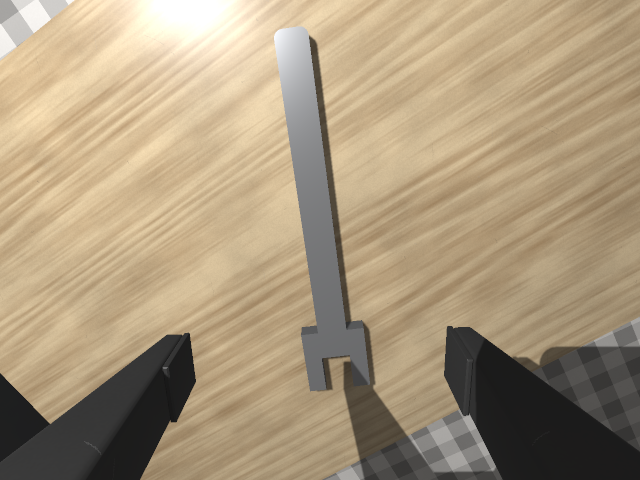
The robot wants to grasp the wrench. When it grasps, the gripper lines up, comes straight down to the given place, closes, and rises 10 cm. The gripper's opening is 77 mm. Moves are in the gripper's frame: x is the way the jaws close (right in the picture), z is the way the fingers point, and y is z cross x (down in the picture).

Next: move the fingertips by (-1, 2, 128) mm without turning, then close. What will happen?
It's held firmly, and lifts cleanly.

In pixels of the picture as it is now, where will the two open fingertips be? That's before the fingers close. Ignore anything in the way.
(254, 242) and (382, 239)

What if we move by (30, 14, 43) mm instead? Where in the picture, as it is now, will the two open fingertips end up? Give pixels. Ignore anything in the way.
(300, 328) and (487, 323)
